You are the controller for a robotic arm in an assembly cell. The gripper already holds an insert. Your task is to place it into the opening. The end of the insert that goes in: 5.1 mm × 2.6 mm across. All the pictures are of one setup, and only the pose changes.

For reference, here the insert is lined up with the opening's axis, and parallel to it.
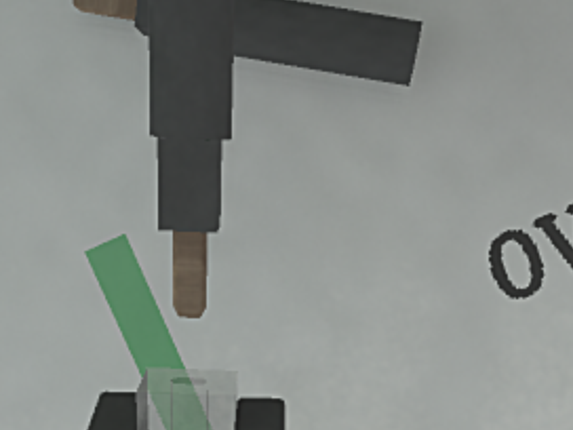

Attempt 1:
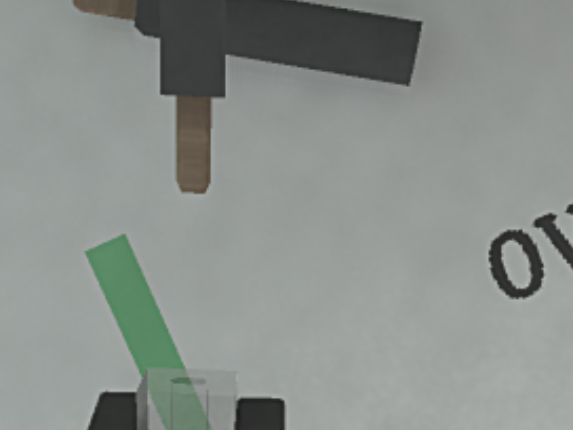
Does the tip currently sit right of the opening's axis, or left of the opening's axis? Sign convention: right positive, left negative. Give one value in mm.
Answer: 0.4

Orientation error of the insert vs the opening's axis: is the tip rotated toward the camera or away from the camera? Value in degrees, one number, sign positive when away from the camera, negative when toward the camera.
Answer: 0

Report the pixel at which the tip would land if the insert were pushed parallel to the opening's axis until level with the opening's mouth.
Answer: (192, 373)

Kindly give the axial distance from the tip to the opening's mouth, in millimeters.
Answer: 28.4 mm

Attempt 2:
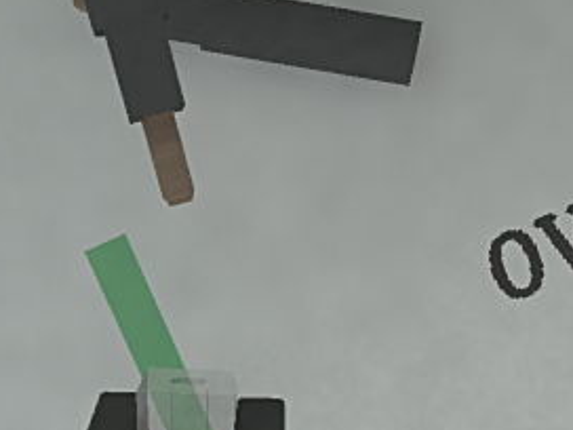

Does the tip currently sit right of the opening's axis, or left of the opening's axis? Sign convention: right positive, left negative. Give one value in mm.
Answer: -1.3

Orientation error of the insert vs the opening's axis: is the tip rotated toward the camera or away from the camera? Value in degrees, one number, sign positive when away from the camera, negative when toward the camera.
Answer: -6

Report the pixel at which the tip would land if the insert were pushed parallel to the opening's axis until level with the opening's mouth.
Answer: (181, 365)

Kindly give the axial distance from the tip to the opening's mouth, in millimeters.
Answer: 26.2 mm

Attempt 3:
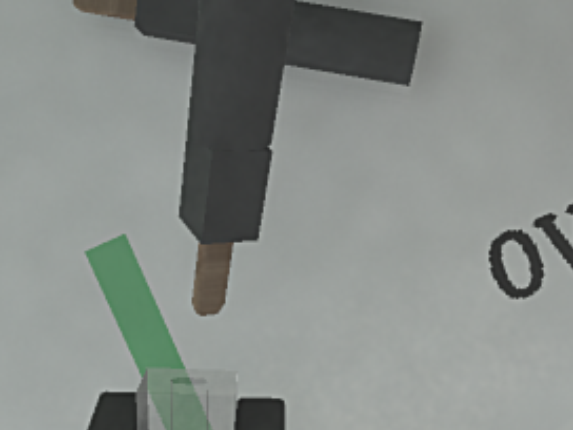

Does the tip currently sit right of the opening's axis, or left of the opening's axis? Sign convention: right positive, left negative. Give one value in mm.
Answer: 2.6

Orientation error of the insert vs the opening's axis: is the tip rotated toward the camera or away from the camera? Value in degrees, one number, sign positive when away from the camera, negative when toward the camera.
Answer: 17

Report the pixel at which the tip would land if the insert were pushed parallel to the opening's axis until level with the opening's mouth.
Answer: (206, 390)

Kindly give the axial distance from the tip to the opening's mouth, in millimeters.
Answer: 12.2 mm

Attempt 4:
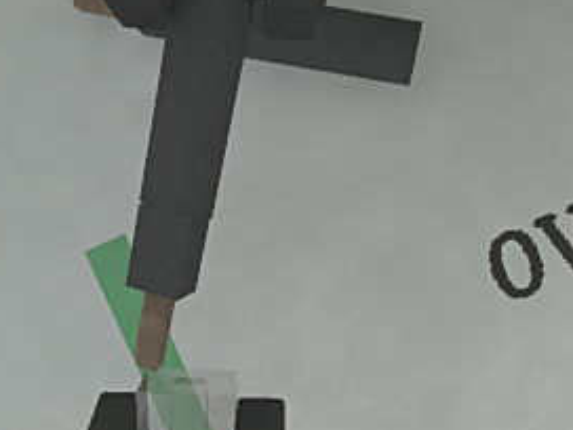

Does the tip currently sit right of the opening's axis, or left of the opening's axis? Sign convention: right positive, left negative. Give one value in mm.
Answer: -6.7

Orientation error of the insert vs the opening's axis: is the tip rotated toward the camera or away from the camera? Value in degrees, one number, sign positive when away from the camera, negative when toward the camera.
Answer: 3

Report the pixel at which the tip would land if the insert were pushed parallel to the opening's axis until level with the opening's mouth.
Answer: (147, 370)

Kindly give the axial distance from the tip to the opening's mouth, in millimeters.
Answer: 0.5 mm

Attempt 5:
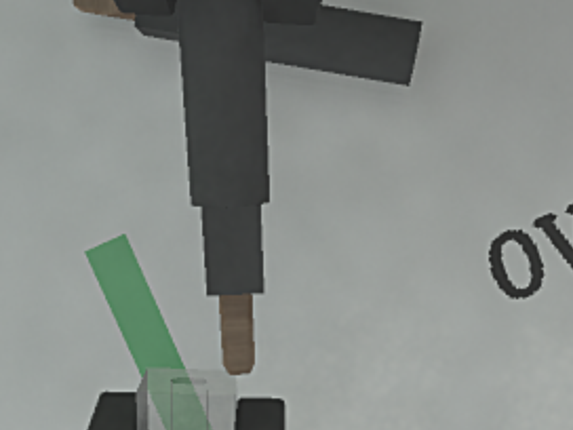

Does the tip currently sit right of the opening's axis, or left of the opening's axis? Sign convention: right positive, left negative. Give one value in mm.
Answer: 7.9

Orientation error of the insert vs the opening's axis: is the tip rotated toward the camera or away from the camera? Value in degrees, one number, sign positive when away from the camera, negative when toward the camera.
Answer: 0

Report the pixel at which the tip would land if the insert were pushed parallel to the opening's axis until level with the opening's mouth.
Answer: (239, 383)

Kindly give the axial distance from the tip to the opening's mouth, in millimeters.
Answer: 1.7 mm

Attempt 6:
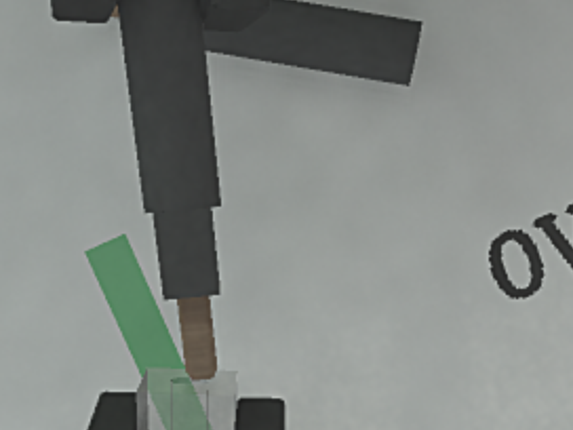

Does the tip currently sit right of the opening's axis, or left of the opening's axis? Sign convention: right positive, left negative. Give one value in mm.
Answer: 2.1

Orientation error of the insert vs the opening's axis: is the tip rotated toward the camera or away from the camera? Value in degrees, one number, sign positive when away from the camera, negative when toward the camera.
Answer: -5

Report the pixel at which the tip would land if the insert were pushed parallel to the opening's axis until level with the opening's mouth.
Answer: (202, 380)

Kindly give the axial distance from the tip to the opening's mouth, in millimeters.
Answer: 0.4 mm

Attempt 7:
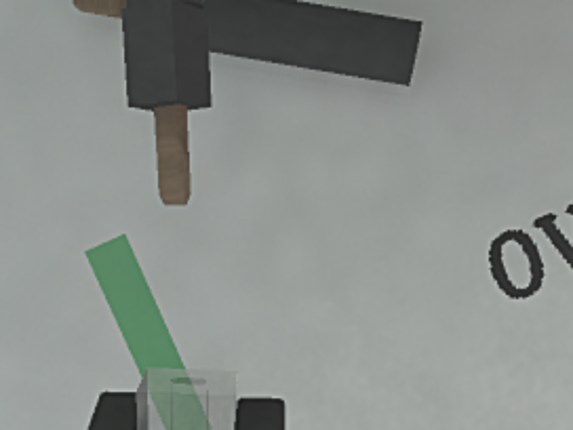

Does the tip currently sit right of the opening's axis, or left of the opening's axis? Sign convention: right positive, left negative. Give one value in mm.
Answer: -2.1

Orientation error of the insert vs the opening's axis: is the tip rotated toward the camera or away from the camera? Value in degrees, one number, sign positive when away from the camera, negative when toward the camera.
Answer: -9

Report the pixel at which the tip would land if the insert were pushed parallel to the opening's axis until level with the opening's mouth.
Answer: (175, 383)

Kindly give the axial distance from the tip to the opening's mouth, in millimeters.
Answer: 27.0 mm
